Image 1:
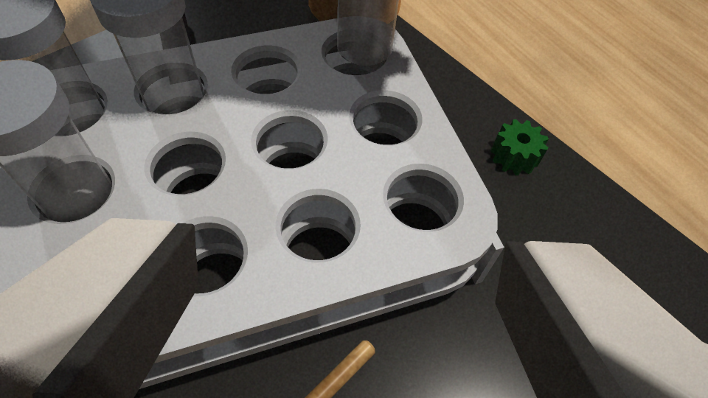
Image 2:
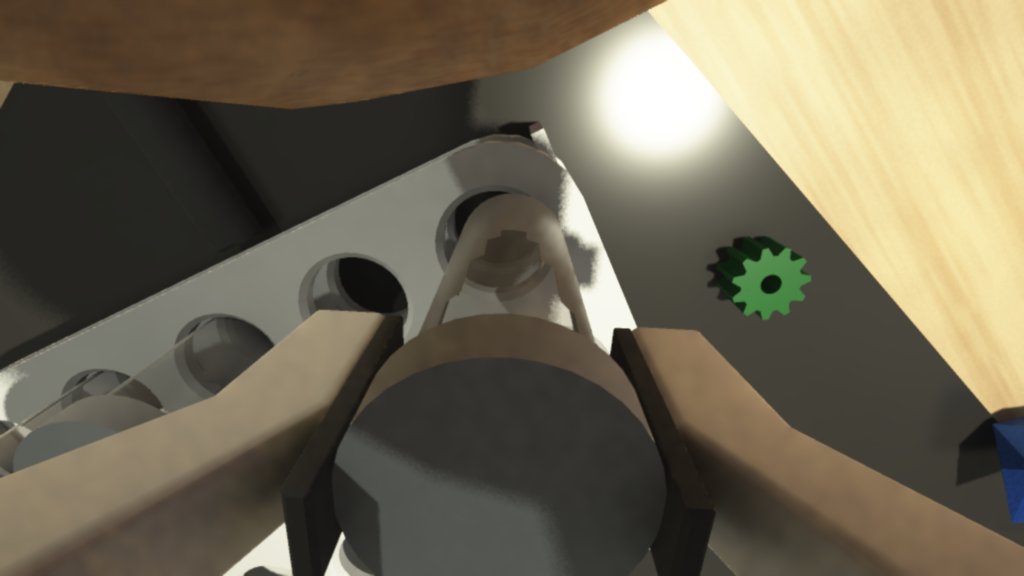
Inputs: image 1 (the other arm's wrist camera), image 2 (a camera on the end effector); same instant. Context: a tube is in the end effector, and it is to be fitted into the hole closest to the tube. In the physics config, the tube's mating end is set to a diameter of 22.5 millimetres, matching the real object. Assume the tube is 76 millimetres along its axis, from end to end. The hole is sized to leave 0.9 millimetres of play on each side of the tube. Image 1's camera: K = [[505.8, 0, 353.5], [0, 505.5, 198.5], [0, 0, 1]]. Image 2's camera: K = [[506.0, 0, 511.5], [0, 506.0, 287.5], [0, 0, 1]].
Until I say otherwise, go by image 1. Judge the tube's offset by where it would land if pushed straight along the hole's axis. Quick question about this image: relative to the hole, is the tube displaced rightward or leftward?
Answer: It's displaced rightward.
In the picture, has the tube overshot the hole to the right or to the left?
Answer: It has overshot to the right.
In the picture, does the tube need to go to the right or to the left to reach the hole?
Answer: It needs to go to the left.
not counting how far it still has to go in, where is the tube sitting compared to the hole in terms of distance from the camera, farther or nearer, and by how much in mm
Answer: farther, 0.7 mm
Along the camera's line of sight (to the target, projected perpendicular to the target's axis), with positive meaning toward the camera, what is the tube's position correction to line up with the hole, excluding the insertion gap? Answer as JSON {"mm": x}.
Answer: {"mm": 0.7}
